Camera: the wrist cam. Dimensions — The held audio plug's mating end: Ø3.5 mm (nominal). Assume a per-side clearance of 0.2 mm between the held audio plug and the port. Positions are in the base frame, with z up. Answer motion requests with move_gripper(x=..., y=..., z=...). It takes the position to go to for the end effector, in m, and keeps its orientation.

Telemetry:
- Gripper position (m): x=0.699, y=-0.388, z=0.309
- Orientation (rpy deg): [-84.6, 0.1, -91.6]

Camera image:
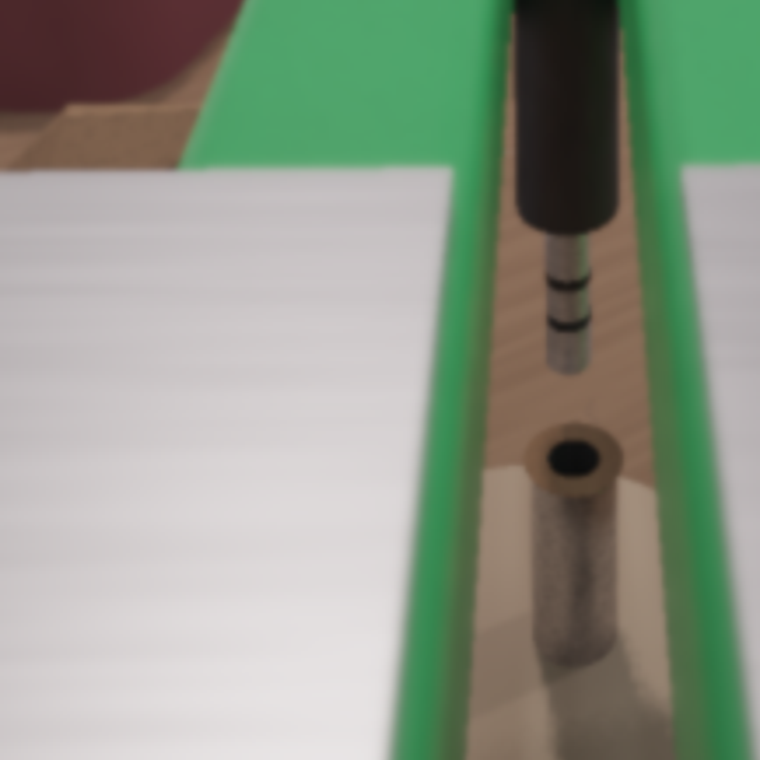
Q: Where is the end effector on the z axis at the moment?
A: 0.309
